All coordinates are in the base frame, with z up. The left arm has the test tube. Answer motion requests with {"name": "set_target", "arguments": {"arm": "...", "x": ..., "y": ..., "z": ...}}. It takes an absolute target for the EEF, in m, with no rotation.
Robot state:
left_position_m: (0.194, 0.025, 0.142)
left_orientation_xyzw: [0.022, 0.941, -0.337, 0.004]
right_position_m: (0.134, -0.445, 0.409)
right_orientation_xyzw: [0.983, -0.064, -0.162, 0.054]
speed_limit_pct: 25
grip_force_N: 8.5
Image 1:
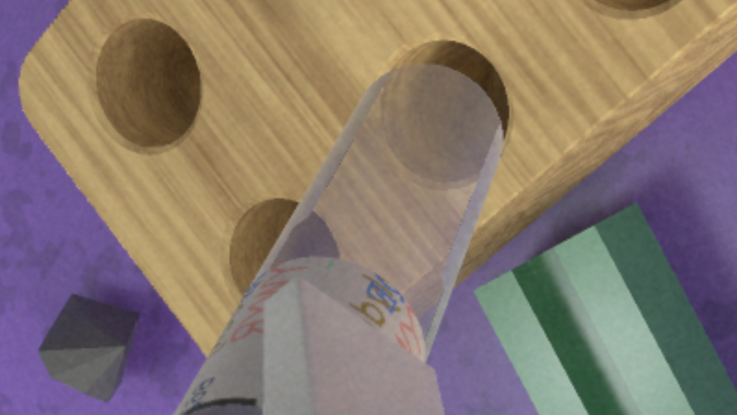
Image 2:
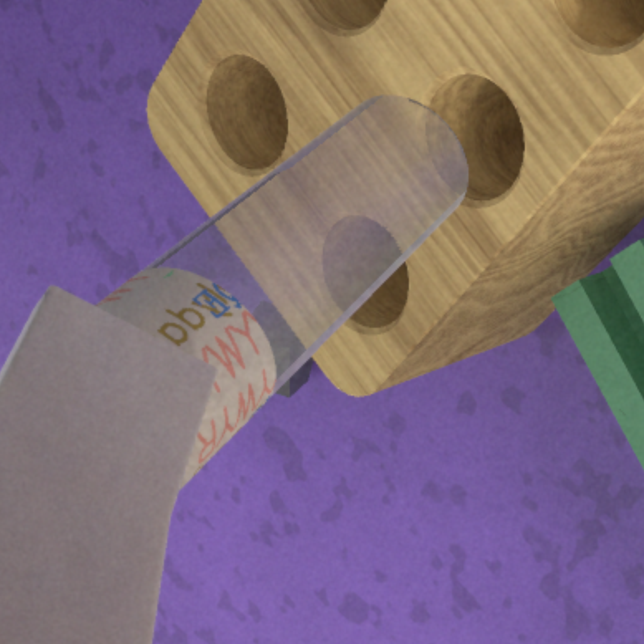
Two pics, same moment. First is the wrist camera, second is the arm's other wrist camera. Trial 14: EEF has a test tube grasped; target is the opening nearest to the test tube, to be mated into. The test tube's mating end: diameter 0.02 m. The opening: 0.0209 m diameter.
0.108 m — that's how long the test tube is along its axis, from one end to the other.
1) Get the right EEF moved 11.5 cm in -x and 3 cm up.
{"name": "set_target", "arguments": {"arm": "right", "x": 0.019, "y": -0.445, "z": 0.439}}
